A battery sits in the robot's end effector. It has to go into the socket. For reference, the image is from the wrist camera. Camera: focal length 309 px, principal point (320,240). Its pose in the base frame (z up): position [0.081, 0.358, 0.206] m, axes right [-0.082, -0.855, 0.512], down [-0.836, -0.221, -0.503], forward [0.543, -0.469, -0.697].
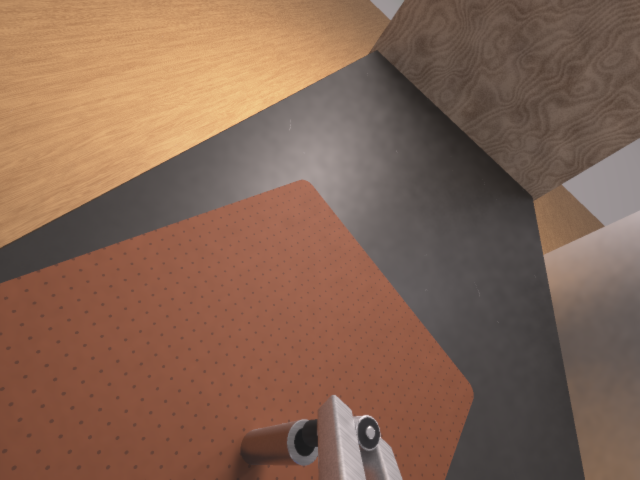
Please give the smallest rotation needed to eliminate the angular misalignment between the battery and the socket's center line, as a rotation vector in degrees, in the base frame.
[3, 3, 0]

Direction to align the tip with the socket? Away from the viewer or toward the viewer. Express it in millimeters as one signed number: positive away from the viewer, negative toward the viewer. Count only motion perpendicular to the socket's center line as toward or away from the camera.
-3.5

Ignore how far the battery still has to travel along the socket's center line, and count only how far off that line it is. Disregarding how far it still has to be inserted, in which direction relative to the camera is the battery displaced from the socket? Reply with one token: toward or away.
away

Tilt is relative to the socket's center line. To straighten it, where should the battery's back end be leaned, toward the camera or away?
It should be leaned away from the camera.

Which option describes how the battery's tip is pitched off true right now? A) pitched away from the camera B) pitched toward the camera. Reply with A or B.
A

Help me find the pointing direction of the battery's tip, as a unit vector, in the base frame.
[0.05, -0.05, -1.00]

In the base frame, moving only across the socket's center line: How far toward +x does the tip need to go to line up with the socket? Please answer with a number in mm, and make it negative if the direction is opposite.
-3.1

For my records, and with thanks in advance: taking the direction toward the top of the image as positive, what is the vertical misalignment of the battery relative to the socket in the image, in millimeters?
+3.0 mm

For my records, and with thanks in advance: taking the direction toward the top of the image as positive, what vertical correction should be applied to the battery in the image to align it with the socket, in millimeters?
-3.0 mm

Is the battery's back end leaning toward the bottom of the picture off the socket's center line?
yes

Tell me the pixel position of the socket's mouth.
(305,441)

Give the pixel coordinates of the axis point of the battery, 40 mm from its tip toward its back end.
(362,432)

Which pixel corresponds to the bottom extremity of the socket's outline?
(306,456)

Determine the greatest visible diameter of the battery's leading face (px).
26 px

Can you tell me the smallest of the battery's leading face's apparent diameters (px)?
20 px

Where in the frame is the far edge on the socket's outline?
(315,440)

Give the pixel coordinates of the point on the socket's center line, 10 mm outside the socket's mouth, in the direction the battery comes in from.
(316,440)

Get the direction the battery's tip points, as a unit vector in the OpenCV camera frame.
[-0.47, 0.47, 0.75]

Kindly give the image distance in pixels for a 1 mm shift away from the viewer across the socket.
2.0

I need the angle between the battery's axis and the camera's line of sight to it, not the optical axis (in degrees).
27°

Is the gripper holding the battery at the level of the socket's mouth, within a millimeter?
yes

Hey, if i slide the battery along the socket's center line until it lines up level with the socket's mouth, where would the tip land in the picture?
(311,432)
